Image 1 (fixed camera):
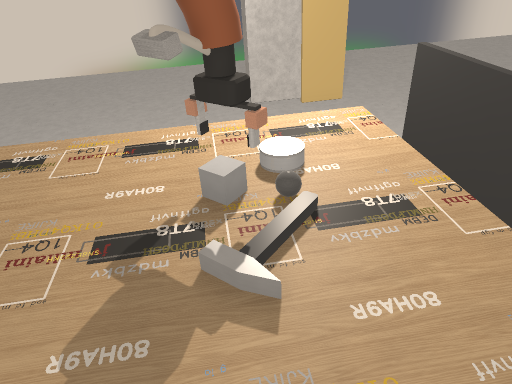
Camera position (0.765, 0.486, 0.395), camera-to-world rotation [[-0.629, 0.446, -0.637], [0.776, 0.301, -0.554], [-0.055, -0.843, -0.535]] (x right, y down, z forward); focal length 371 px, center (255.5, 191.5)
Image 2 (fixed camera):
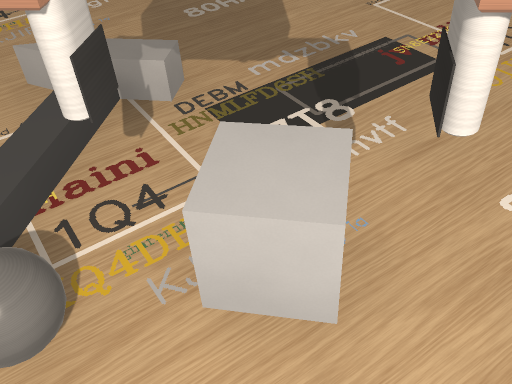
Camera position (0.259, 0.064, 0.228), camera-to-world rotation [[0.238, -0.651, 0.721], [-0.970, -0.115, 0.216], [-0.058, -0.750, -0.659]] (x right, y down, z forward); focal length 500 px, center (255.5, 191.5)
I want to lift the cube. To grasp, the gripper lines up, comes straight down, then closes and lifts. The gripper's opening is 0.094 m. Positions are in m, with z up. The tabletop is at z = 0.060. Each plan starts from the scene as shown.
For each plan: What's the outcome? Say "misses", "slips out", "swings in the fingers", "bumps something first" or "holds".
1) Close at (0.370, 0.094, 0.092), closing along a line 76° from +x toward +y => slips out
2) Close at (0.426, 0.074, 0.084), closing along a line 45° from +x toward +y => slips out
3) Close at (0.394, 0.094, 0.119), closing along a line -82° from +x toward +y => misses
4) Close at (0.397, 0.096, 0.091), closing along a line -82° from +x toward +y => holds
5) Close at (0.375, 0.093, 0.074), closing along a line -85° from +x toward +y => holds
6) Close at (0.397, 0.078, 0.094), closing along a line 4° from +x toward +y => holds
